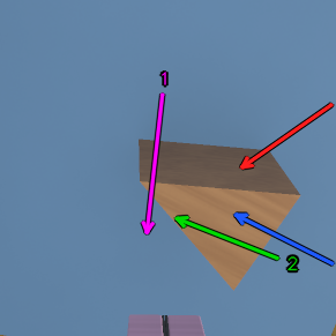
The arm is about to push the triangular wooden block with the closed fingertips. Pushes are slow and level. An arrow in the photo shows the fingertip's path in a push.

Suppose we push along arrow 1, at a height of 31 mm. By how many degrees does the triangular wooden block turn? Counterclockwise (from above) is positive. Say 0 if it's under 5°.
59
